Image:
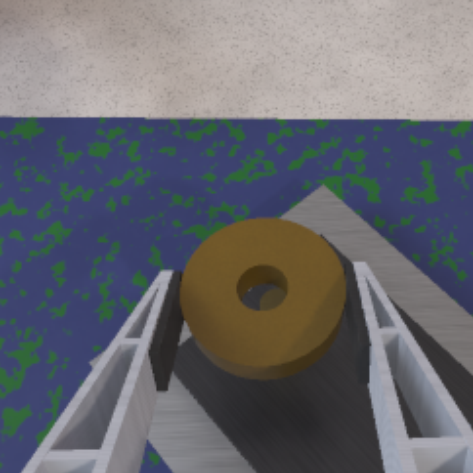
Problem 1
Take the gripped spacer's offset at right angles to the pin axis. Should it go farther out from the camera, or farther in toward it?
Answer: Farther out from the camera, 1.1 mm.

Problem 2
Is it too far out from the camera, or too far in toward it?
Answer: Too far in toward the camera, 1.1 mm.

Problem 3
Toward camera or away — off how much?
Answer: 1.1 mm toward the camera.

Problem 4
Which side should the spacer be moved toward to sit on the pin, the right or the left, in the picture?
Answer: right

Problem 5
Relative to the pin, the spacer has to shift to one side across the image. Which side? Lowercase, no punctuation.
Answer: right

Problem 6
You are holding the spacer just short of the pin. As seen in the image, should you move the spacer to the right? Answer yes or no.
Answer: Yes
